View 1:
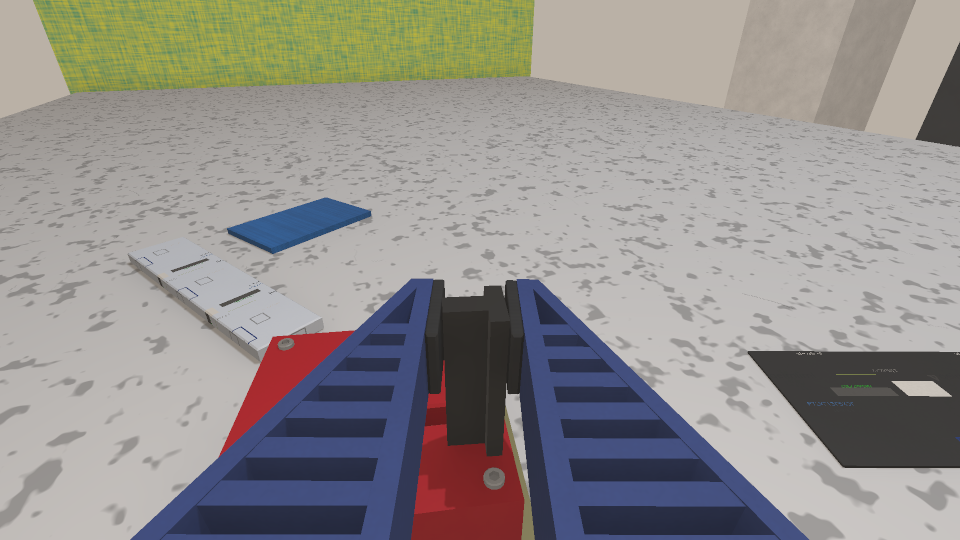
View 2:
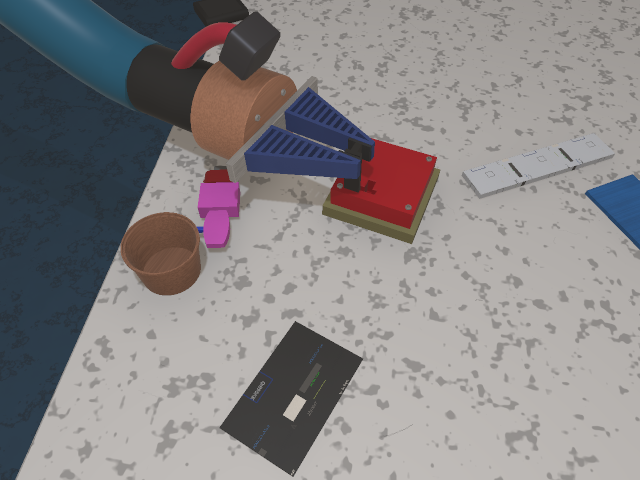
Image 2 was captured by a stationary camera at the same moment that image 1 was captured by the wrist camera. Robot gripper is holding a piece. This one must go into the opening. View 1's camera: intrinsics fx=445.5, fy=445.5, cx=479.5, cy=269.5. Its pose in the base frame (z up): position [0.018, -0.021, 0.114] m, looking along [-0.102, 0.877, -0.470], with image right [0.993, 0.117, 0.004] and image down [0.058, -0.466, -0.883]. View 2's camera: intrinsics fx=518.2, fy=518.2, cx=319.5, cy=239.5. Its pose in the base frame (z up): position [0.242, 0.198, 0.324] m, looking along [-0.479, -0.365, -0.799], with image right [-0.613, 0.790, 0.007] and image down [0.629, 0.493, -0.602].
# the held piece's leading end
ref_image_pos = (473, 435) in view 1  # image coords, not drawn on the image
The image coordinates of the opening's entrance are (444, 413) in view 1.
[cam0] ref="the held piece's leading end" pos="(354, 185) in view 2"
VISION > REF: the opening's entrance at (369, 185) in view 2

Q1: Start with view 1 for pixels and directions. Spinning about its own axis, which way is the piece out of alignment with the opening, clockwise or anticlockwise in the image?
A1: It's out clockwise.
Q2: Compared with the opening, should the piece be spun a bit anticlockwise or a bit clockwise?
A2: anticlockwise
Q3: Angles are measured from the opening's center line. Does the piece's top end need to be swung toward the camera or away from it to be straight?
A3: The top end needs to be swung away from the camera.
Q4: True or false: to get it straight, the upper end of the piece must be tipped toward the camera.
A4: False
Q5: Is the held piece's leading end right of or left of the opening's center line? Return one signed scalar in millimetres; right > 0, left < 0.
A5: 7
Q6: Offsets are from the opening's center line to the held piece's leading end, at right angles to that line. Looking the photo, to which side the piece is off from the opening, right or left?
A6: Right
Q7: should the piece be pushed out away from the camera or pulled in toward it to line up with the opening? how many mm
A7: pushed out away from the camera, 10 mm
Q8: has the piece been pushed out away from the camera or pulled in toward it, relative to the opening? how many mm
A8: pulled in toward the camera, 10 mm
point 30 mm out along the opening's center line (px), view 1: (439, 315)
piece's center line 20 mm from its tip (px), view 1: (473, 371)
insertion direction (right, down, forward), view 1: [0.00, 0.88, 0.47]
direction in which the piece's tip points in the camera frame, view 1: [-0.01, 0.86, 0.50]
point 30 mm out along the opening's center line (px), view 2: (372, 157)
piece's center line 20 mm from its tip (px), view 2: (354, 166)
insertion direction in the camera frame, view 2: [-0.01, 0.60, 0.80]
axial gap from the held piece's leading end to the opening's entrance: 3 mm
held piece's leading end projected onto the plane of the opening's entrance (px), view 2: (354, 187)
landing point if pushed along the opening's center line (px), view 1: (473, 442)
